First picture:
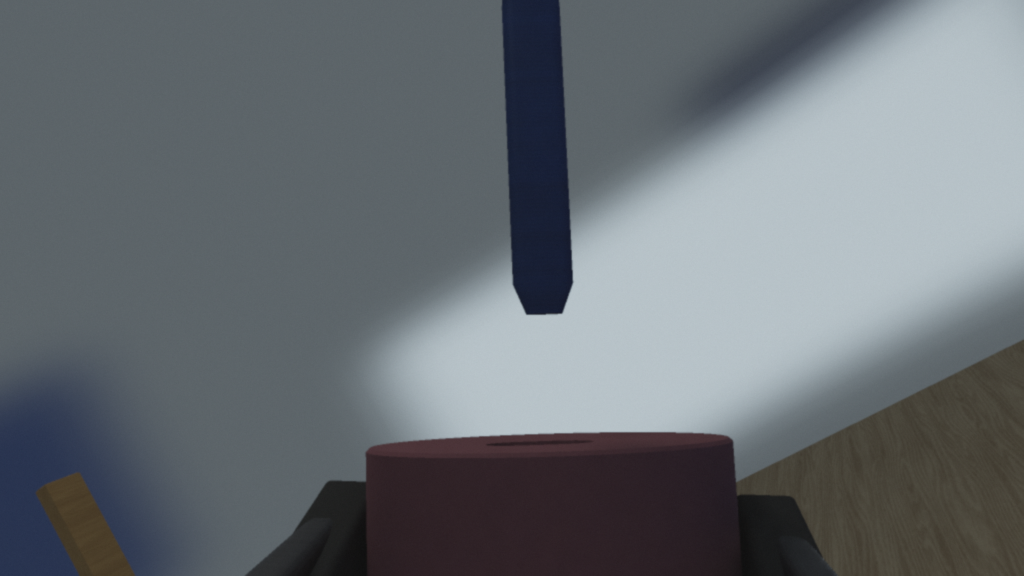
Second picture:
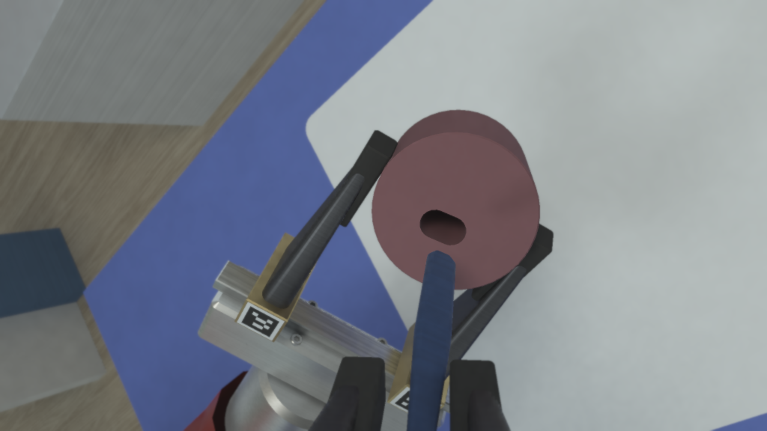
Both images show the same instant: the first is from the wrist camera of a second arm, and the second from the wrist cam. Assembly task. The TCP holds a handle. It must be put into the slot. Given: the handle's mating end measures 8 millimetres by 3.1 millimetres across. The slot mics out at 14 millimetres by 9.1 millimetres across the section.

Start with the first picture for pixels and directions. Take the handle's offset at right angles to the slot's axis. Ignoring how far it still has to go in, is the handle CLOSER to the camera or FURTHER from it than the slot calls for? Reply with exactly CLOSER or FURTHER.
CLOSER
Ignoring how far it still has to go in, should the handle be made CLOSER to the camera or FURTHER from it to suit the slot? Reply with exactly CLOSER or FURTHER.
FURTHER
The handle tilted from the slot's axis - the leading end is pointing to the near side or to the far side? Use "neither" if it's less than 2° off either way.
neither
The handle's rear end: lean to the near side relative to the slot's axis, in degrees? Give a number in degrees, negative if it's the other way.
0.3
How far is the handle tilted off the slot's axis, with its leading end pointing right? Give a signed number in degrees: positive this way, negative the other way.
0.2
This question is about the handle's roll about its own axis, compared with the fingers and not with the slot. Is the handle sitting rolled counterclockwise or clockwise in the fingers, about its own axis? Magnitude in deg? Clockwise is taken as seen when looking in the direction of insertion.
Clockwise, 23.9°
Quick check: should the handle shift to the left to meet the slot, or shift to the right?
It should shift to the left.
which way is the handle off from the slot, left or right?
right
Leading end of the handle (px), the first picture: (544, 314)
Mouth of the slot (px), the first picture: (539, 442)
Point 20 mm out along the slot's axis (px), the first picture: (533, 290)
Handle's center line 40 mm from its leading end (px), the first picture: (531, 23)
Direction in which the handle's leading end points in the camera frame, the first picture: [0.04, 0.99, -0.13]
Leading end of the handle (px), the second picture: (442, 255)
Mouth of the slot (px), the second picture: (442, 227)
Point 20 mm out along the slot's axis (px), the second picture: (439, 254)
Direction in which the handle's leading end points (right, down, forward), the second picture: [0.15, -0.34, 0.93]
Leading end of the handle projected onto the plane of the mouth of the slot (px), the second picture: (444, 233)
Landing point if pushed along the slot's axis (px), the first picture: (549, 443)
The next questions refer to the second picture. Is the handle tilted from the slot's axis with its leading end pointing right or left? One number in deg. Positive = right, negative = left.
0.3
